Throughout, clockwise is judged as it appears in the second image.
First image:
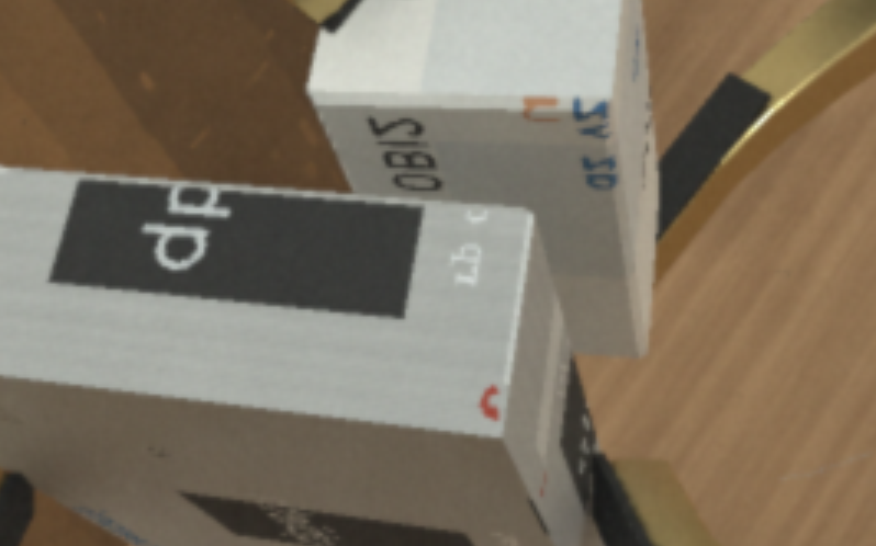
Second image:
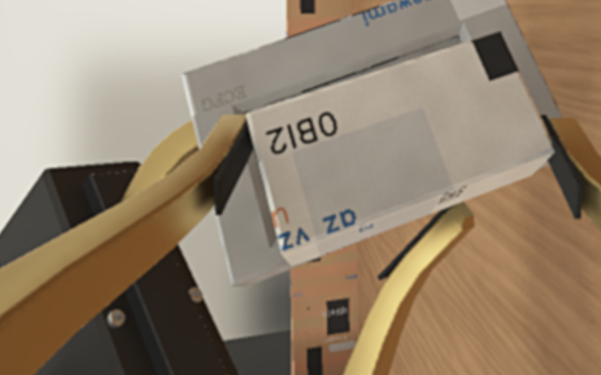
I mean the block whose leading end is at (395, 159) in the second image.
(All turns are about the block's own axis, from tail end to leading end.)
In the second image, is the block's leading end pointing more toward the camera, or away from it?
Away

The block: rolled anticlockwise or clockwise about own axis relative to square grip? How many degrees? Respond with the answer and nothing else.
21° anticlockwise
